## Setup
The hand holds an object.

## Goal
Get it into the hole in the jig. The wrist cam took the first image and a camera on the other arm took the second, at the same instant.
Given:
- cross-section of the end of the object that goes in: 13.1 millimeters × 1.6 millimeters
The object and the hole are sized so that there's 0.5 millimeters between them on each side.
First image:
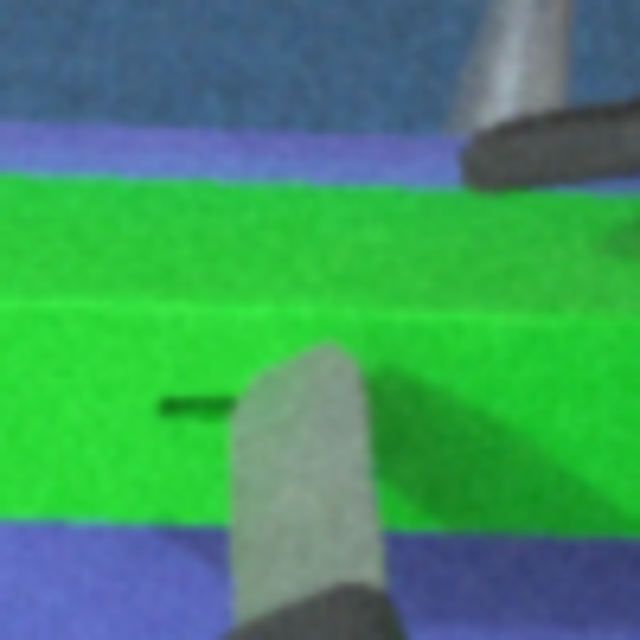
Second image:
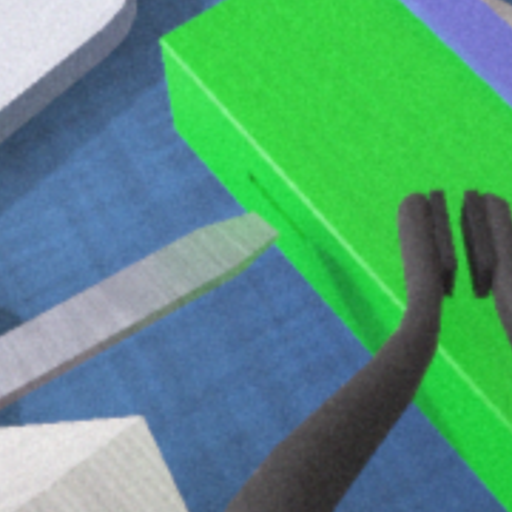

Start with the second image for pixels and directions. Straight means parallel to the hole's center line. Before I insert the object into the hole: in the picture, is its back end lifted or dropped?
Lifted
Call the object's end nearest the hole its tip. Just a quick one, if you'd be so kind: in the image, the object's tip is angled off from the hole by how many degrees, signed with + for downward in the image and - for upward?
+5°
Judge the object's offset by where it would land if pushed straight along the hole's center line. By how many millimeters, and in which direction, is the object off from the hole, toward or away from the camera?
9.5 mm toward the camera
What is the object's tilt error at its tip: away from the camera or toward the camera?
The tip is off by 2° toward the camera.
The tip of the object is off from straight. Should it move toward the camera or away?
away
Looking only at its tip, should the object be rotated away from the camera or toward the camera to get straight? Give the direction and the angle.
Away from the camera, 2°
